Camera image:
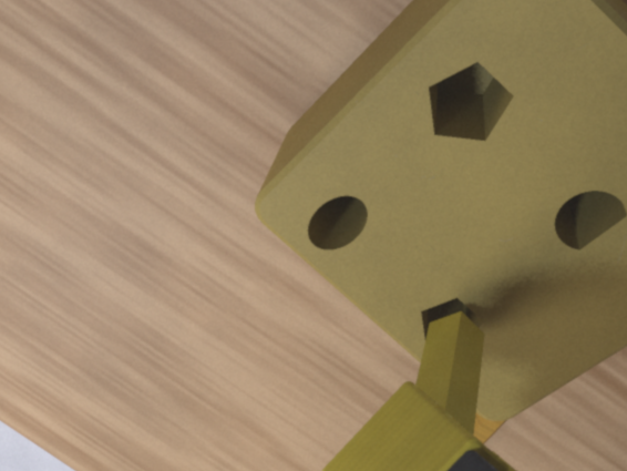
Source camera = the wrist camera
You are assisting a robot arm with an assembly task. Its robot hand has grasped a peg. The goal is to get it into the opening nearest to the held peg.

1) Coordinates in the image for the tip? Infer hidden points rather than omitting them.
(454, 335)

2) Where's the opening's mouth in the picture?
(449, 324)

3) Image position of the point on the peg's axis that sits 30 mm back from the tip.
(444, 397)

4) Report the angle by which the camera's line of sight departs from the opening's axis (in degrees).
30°

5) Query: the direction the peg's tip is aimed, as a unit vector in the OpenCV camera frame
[0.38, -0.45, 0.81]

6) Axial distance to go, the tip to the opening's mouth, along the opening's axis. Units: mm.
6.8 mm

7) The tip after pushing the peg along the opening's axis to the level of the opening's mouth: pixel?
(455, 321)

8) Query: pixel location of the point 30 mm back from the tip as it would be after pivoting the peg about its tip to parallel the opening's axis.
(453, 408)

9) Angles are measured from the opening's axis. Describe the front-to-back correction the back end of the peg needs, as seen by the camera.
Leaning away from the camera

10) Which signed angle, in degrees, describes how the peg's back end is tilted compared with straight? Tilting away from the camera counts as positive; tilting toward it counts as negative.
-5°

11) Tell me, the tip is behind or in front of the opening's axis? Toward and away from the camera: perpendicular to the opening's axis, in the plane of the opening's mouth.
In front

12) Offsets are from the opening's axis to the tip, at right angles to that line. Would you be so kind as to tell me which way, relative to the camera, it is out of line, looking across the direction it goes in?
Toward the camera

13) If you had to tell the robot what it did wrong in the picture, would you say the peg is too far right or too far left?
I'd say it's too far right.

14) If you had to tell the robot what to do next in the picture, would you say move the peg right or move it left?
I'd say move it left.
